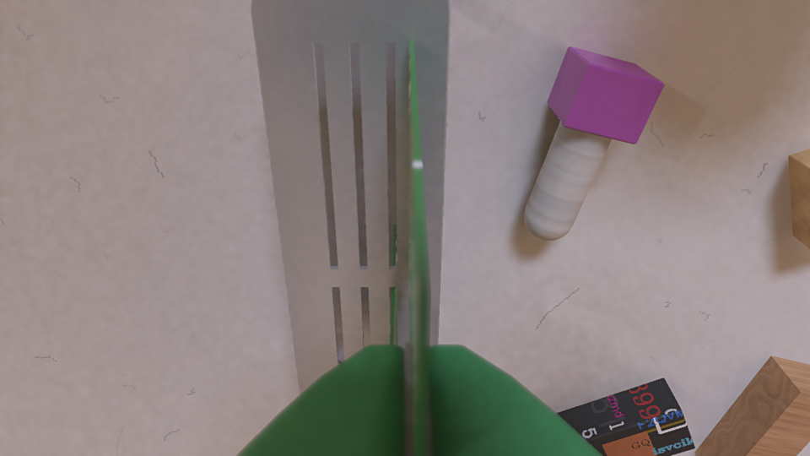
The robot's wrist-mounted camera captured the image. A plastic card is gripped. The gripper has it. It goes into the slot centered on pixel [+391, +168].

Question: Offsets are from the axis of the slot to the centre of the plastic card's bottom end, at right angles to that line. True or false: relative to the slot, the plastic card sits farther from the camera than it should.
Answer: False

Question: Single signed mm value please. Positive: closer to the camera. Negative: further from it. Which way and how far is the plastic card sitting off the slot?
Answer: 1

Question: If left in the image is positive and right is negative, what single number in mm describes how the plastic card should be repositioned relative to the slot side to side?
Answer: +4 mm

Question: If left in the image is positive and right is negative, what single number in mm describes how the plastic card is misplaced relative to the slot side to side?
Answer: -4 mm
